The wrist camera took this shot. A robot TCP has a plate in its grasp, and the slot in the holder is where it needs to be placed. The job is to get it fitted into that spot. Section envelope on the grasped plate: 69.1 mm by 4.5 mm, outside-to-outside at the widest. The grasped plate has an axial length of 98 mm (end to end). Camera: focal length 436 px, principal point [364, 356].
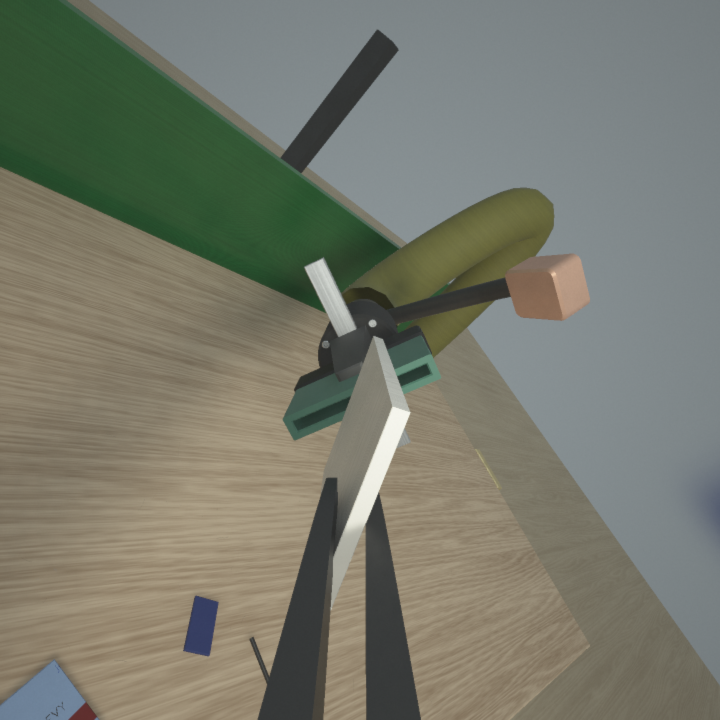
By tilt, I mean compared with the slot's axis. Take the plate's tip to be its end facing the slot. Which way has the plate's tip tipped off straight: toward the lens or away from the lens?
Away from the lens, by 3°.
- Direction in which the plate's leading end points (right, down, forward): [-0.02, -0.21, 0.98]
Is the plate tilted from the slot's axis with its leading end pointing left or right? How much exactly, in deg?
Left, 2°
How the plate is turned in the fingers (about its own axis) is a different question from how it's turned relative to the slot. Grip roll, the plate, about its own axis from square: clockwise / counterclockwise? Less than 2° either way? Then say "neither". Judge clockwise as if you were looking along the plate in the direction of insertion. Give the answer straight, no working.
Clockwise
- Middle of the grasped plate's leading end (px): [352, 406]
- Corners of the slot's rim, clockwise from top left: [292, 422], [426, 364], [431, 374], [297, 431]
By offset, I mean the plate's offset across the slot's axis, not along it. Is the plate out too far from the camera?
Yes
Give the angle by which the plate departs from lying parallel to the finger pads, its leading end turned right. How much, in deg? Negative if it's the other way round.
-1
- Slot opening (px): [360, 398]
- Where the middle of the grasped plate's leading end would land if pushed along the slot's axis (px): [352, 402]
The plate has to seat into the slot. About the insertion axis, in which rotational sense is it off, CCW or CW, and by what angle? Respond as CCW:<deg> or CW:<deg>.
CCW:45
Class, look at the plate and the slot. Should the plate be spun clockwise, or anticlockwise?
clockwise
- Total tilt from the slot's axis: 4°
